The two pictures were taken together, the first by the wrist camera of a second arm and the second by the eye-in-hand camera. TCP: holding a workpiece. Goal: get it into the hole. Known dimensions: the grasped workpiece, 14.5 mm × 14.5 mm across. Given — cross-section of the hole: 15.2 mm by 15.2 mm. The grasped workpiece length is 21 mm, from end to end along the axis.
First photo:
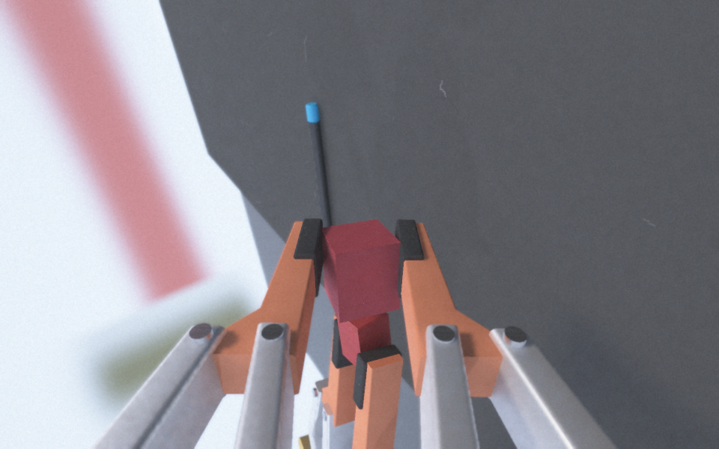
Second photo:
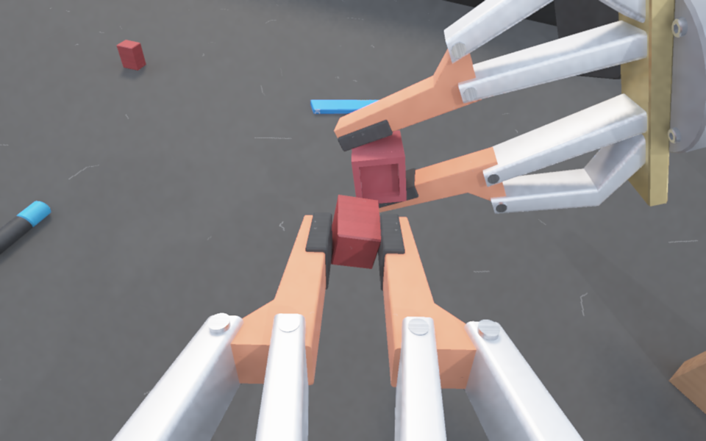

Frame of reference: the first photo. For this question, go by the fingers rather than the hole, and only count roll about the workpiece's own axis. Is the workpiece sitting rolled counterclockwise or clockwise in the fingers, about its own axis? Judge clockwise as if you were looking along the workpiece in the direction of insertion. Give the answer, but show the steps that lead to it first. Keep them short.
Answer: Across its leading end, its midline runs from (347, 320) to (375, 305)
Square in the fingers, that would run from (345, 318) to (377, 306)
So it's rolled about 10° clockwise
So: clockwise

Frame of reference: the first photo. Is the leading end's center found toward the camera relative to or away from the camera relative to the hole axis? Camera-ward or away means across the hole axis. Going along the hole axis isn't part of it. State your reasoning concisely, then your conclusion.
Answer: The first photo: leading end at (361, 312), hole at (360, 298)
The second photo: leading end at (354, 211), hole at (379, 182)
Let g be the gap along the axis, d the offset away from the first photo's camera, and s the offset to the right in the first photo
s ≈ 0.2 mm
In the first photo it looks 5.3 mm out along the axis: 0.83 g - 0.56 d = 5.3
In the second photo it looks -10.3 mm across the axis (right is positive): -0.95 d + 0.3 s = -10.3
Solving: g = 13.7 mm, d = 10.9 mm
So: away

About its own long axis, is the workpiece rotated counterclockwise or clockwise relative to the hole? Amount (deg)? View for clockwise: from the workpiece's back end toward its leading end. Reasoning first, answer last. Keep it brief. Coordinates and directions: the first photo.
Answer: Across its leading end, its midline runs from (347, 320) to (375, 305)
Matched to the hole, that would run from (345, 317) to (378, 307)
So it's rolled about 18° clockwise
So: clockwise, 18°

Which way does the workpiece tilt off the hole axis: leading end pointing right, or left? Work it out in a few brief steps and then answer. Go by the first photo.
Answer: Leading end at (361, 312)
10 mm back along its center line: (364, 333)
If it were straight, that would be at (362, 333)
The difference has a component of 1.9 px right
At about 2.54 px/mm, that's 1.9 / 2.54 = 0.7 mm
Its back end leans asin(0.7 / 10) = 4° that way, so its leading end points left
So: left

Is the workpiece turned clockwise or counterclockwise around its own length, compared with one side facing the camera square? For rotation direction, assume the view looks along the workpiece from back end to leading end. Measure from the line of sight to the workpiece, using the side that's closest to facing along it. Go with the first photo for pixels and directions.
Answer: clockwise
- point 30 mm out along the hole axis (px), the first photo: (363, 366)
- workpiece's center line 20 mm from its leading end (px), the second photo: (355, 250)
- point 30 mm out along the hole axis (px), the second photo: (383, 230)
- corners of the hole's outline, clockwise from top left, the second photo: (358, 167), (398, 163), (399, 196), (362, 199)
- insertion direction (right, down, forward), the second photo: [0.02, -0.61, 0.79]
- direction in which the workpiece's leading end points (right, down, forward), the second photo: [-0.02, -0.66, 0.75]
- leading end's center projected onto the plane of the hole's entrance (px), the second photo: (354, 191)
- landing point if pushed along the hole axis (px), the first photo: (360, 281)

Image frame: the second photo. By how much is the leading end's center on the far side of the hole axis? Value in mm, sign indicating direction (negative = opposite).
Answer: +4.1

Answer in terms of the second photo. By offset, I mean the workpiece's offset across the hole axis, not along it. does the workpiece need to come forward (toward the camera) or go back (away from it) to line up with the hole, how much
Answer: forward, 4.1 mm
